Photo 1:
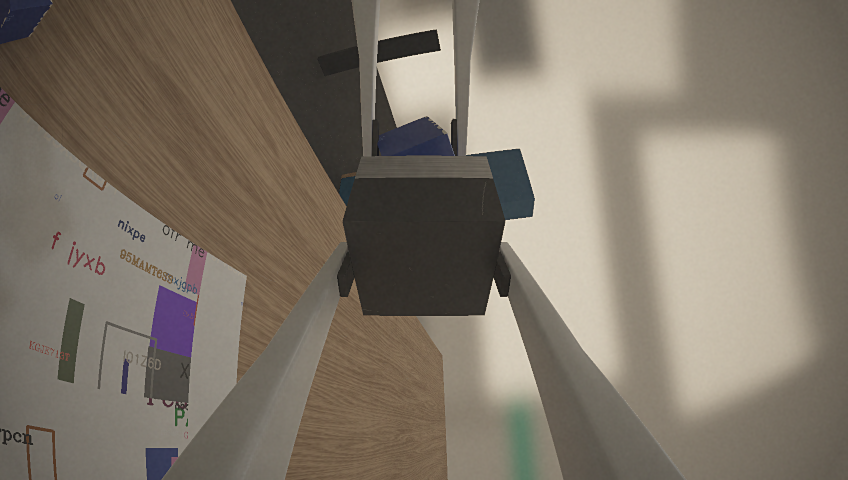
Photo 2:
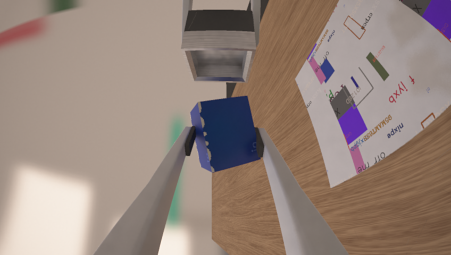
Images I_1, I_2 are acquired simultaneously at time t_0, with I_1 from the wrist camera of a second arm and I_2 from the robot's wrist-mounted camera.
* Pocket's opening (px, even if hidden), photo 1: [423, 205]
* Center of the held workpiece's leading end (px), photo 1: [426, 175]
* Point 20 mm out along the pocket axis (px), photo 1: [423, 172]
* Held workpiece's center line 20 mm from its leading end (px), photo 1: [415, 158]
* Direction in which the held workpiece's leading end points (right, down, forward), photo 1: [0.22, 0.52, -0.82]
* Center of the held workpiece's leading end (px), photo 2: [216, 104]
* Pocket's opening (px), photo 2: [219, 67]
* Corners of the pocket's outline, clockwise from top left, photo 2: [189, 52], [247, 53], [242, 80], [196, 79]
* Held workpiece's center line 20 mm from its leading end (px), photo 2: [223, 141]
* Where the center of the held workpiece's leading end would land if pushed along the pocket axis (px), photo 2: [217, 69]
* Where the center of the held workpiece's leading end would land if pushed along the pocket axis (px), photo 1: [426, 210]
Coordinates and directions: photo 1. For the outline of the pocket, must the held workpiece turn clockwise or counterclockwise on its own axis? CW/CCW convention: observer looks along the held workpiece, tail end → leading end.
Counterclockwise
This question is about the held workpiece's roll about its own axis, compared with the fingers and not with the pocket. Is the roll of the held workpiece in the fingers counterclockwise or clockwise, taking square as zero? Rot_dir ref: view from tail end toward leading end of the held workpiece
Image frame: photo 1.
Clockwise
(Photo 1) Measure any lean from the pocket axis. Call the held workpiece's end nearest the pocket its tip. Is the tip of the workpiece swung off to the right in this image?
Yes.
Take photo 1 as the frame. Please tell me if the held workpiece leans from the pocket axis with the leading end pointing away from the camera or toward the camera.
Toward
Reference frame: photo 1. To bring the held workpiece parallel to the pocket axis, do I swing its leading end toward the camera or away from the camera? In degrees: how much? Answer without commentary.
10° away
